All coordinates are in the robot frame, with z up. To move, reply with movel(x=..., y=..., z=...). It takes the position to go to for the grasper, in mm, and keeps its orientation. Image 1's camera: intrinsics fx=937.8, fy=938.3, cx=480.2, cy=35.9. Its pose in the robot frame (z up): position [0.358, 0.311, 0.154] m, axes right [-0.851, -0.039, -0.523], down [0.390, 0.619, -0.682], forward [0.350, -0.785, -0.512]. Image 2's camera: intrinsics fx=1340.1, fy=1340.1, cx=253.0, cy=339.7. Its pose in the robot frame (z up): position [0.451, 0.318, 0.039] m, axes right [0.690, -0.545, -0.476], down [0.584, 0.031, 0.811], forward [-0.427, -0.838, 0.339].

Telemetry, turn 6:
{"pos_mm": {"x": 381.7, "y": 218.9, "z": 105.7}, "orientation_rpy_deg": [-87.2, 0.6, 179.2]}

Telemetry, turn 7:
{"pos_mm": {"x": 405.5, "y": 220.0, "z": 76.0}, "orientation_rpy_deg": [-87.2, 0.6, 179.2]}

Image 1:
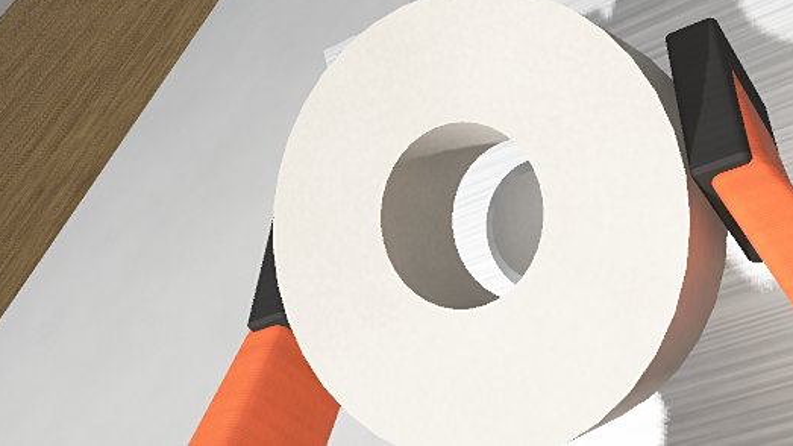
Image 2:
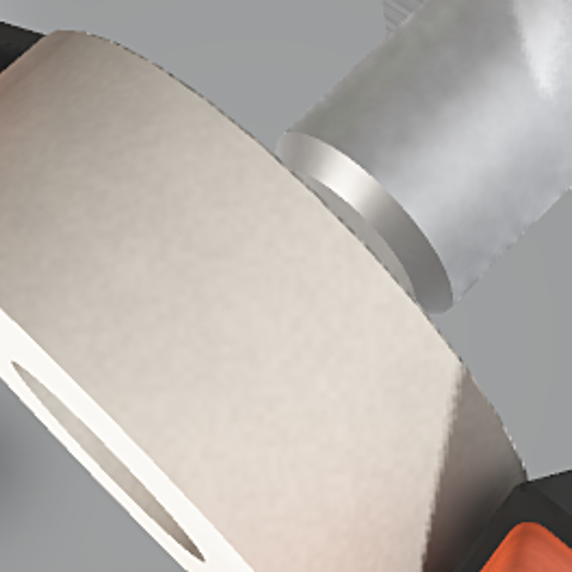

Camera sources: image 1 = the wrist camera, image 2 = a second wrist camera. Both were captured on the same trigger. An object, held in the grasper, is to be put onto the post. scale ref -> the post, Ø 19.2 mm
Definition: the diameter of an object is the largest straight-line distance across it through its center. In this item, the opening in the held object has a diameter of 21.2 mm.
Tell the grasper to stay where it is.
movel(x=405.5, y=220.0, z=76.0)
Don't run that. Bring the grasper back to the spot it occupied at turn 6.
movel(x=381.7, y=218.9, z=105.7)
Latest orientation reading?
[-87.2, 0.6, 179.2]
